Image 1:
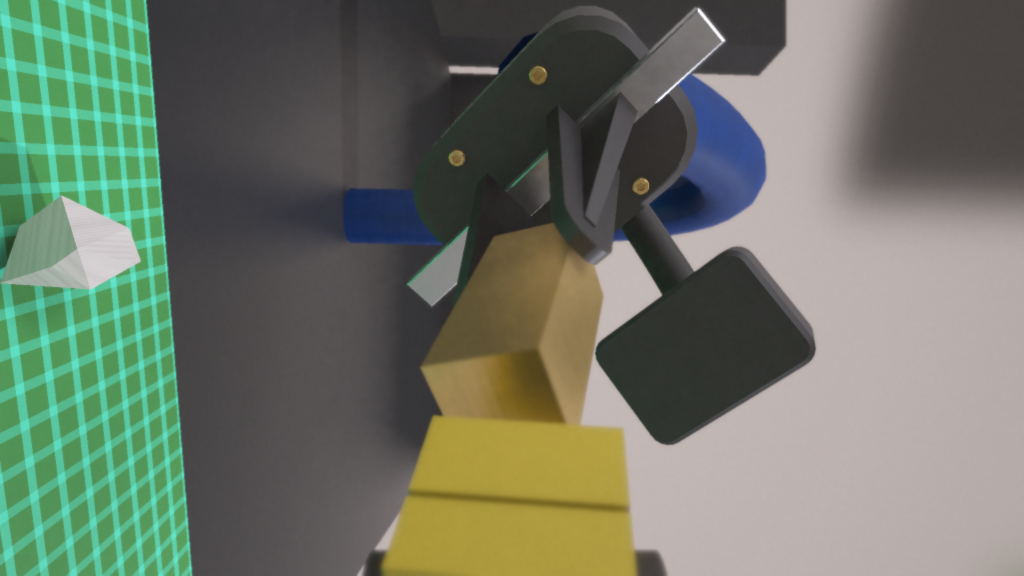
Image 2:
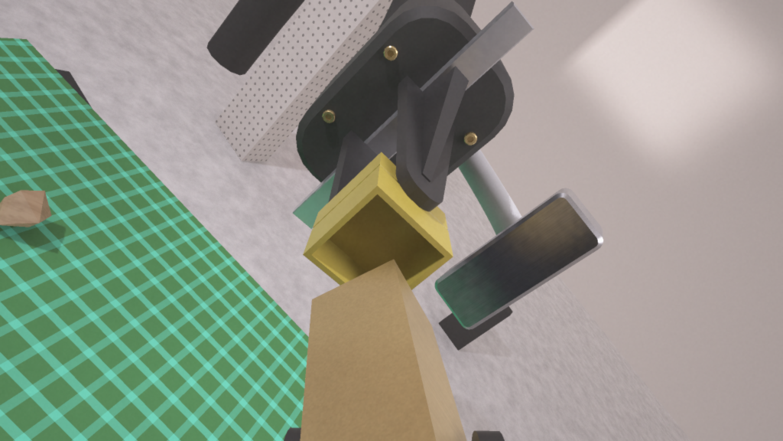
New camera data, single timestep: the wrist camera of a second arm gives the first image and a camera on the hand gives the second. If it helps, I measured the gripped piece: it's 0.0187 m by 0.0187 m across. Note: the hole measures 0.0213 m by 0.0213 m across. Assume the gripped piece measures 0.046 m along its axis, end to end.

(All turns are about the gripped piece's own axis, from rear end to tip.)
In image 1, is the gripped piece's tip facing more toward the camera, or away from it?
Toward

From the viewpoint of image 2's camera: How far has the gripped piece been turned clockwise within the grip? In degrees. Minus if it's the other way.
-27

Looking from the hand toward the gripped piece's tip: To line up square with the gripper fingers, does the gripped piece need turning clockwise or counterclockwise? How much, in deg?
27° clockwise

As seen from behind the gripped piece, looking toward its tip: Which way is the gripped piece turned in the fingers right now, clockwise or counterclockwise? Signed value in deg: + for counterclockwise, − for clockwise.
27
